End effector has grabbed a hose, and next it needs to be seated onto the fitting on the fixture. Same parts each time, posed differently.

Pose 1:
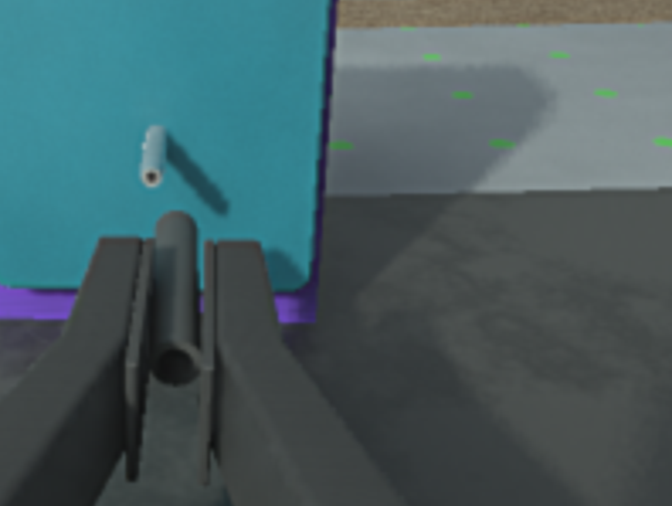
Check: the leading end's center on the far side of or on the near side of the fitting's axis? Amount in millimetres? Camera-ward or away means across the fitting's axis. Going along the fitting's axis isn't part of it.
far side, 5.7 mm

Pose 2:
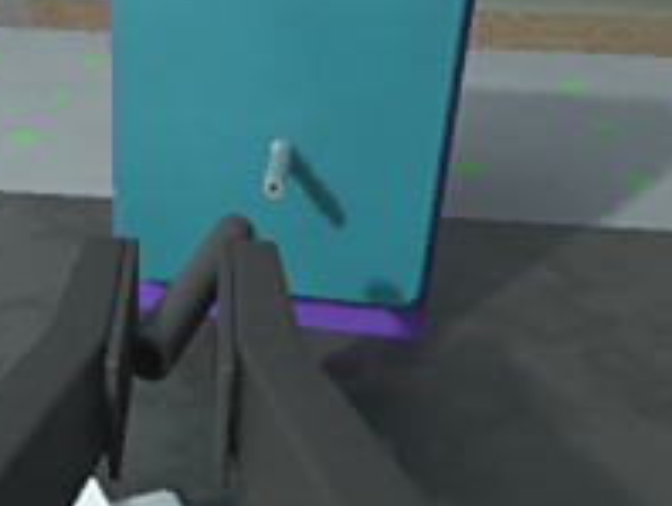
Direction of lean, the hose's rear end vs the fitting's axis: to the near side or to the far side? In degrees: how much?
far side, 2°
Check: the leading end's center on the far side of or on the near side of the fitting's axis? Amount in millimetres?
near side, 0.7 mm

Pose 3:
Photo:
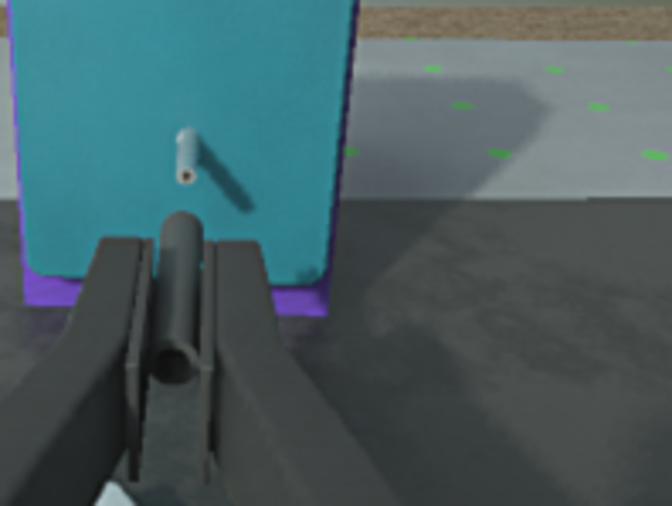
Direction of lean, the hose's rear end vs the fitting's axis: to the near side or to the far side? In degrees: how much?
0°
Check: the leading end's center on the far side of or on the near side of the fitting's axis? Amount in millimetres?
0.0 mm

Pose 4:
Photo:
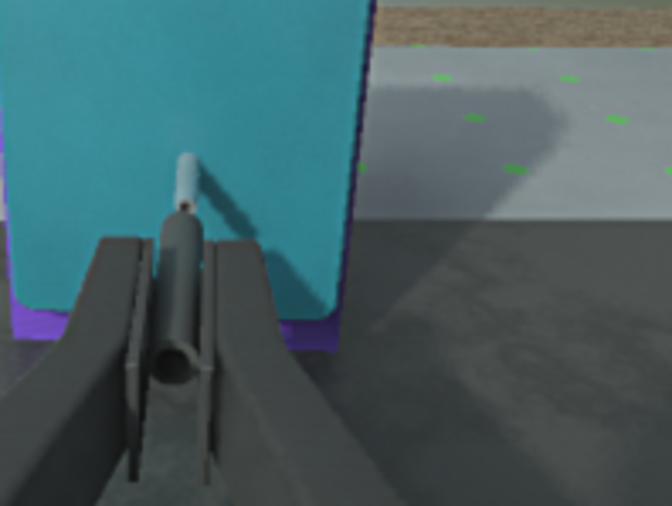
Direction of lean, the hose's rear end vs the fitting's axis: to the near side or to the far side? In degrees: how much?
0°
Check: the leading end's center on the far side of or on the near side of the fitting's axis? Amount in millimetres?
far side, 1.3 mm

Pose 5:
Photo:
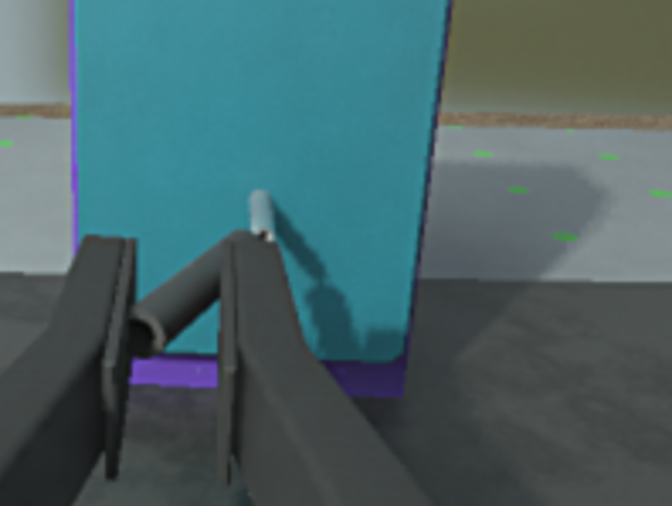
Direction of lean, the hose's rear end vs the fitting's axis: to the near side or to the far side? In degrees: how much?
near side, 5°
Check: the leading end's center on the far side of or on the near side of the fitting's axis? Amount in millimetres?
near side, 1.2 mm

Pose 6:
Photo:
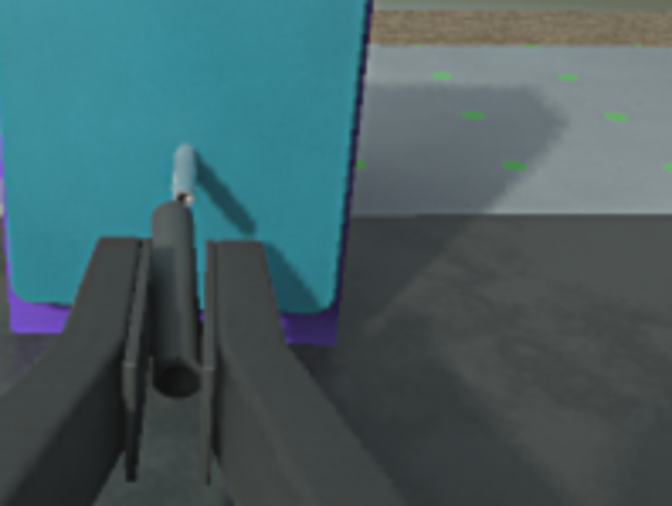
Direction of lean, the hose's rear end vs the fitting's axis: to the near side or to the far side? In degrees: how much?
far side, 6°
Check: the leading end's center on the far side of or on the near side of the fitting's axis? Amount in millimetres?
far side, 0.8 mm

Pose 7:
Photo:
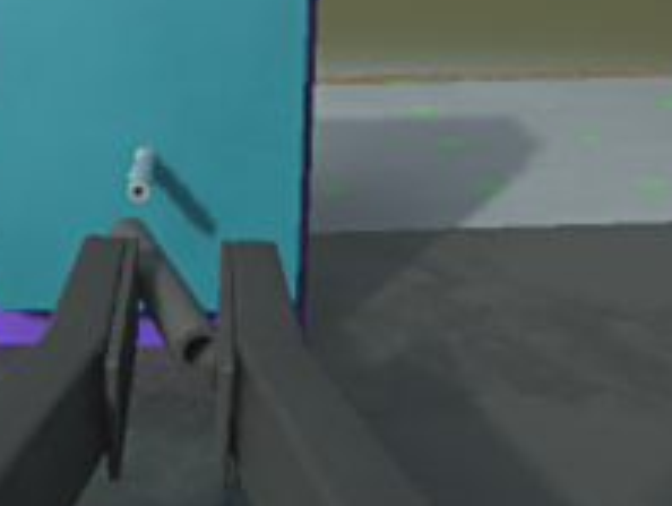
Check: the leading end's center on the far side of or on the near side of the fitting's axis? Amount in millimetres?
far side, 3.4 mm

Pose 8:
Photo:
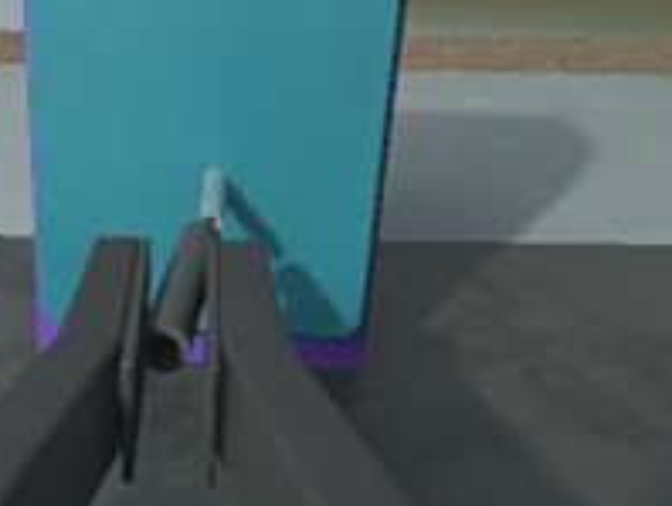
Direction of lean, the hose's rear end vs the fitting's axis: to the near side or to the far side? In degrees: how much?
near side, 3°
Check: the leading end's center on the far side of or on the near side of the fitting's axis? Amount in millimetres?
near side, 0.1 mm
